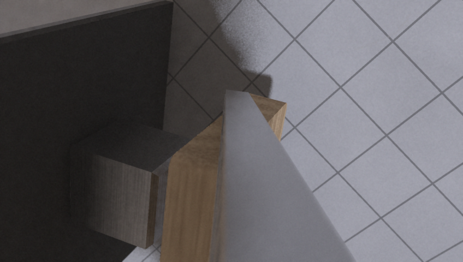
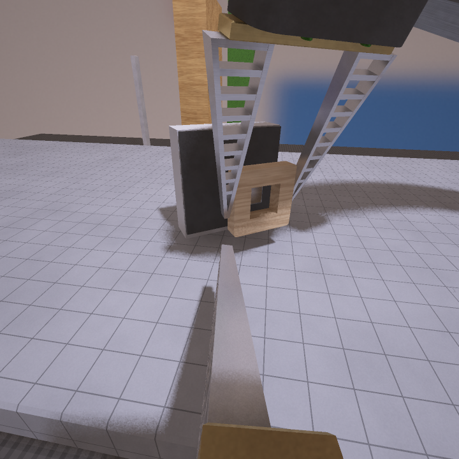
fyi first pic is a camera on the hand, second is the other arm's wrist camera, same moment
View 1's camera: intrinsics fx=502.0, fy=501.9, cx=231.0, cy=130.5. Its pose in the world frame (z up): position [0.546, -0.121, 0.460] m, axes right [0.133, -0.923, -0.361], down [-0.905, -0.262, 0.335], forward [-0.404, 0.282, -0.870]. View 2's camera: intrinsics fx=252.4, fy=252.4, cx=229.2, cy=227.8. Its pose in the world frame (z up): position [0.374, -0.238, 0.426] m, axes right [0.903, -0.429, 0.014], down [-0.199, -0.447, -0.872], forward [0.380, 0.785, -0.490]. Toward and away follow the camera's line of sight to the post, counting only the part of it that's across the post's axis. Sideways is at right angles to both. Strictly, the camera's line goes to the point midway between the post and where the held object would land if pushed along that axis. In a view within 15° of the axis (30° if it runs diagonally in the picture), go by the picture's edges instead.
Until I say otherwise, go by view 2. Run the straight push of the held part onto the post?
Yes. It's lined up and straight, so slide it straight on.
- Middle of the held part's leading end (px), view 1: (205, 204)
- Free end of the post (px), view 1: (174, 193)
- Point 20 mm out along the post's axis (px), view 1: (242, 216)
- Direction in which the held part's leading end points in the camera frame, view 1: [-0.92, -0.26, 0.28]
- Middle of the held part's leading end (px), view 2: (257, 196)
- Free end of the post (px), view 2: (251, 192)
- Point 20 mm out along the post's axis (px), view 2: (264, 201)
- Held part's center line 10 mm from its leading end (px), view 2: (264, 200)
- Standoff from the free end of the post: 9.4 mm
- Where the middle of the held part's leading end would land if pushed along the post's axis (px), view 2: (251, 192)
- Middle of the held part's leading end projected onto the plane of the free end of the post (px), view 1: (174, 194)
